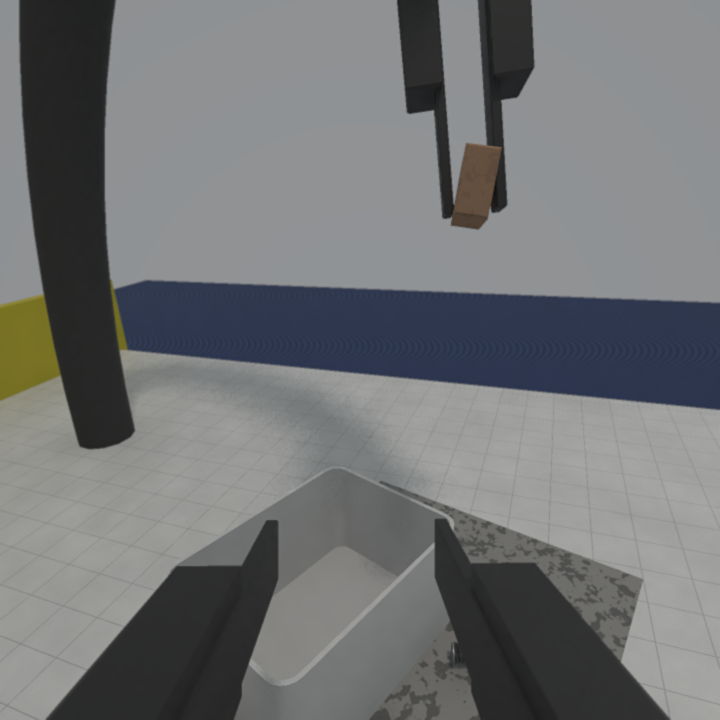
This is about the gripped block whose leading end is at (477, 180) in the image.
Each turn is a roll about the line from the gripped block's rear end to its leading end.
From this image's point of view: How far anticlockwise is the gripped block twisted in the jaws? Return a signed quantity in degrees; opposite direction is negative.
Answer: -15
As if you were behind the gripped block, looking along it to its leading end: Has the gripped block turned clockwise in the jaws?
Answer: No
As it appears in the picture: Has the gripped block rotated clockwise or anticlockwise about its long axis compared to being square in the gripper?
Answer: Clockwise
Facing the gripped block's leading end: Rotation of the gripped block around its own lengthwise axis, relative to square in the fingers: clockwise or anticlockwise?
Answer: Clockwise
